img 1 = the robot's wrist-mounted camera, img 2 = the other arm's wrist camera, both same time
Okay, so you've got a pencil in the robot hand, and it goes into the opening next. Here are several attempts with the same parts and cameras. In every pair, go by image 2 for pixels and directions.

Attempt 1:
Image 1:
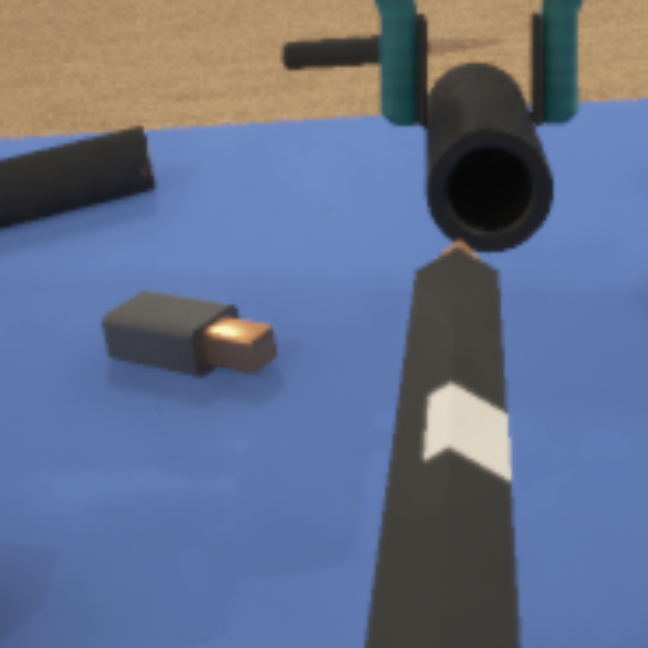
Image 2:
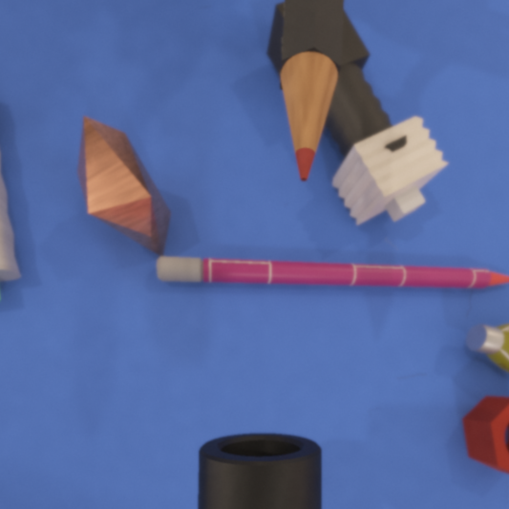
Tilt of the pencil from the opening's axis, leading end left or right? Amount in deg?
3° left
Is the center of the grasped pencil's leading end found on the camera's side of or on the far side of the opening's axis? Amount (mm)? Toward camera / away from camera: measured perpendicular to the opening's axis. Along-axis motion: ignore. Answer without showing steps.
6 mm to the camera's side

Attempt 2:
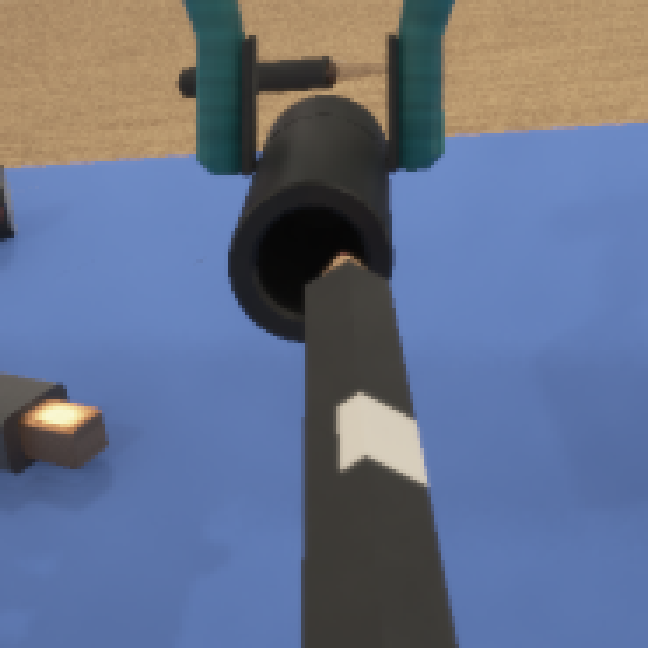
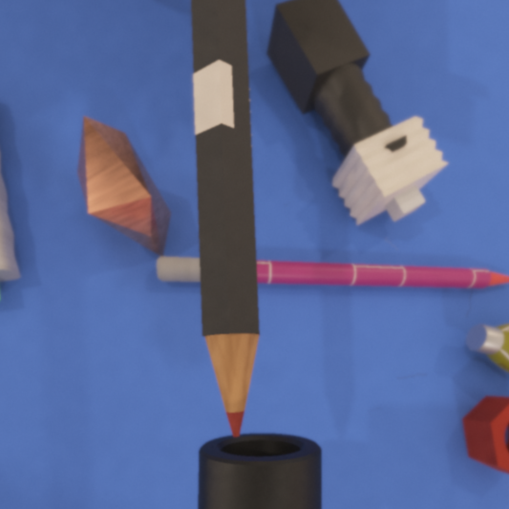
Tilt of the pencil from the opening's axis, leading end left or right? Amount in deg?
3° right
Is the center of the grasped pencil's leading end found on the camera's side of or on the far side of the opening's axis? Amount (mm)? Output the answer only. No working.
1 mm to the camera's side

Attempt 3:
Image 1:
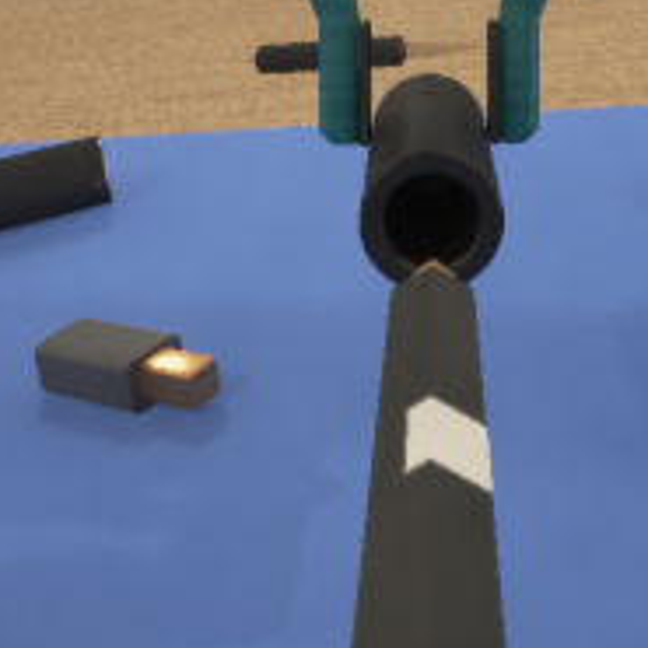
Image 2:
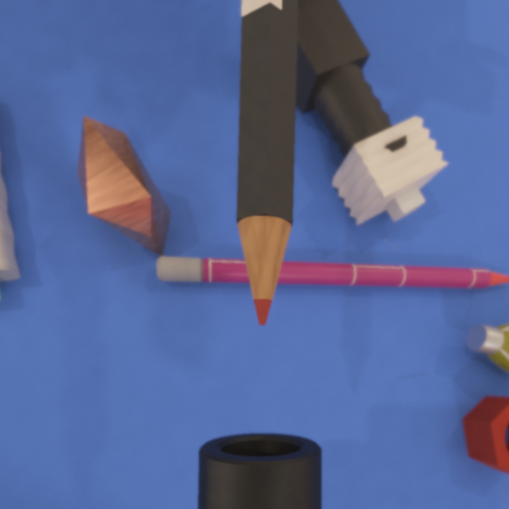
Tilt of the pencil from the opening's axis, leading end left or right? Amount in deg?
1° left
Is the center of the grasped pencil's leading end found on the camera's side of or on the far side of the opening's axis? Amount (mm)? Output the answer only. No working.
2 mm to the camera's side

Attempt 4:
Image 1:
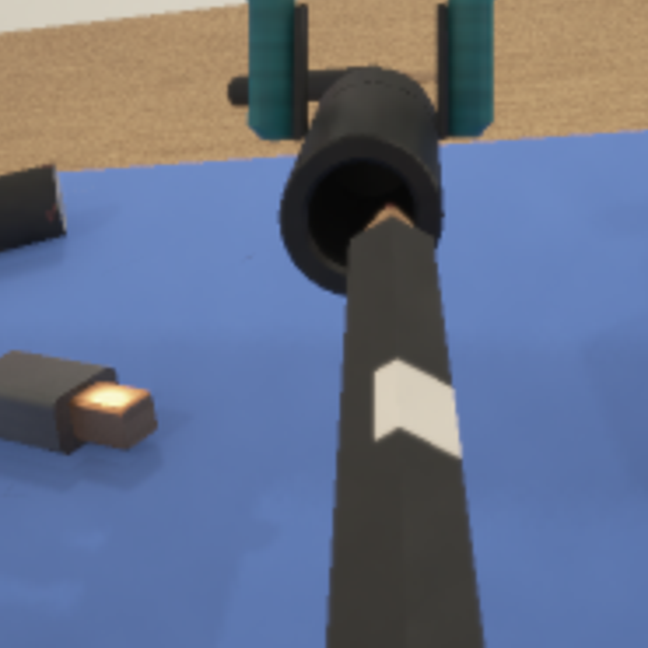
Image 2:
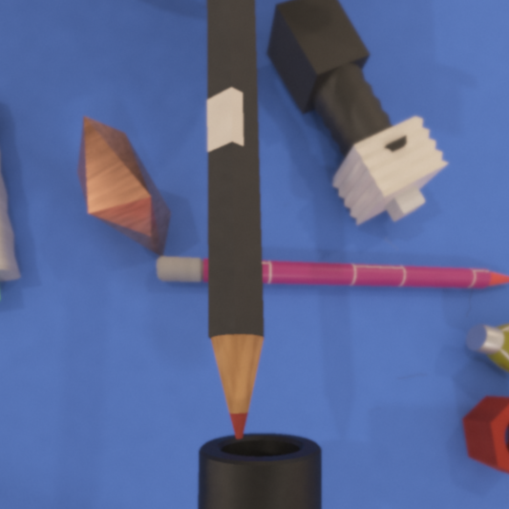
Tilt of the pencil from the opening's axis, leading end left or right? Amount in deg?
2° right
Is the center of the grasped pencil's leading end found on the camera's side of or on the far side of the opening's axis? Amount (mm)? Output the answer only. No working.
1 mm to the camera's side
